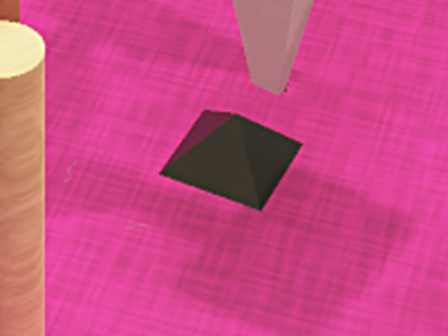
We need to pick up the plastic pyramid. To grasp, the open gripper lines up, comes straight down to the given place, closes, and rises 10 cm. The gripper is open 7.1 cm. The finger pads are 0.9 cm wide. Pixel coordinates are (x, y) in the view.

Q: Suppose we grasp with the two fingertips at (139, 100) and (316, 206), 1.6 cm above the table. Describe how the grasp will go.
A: The fingers miss it, and close on air.
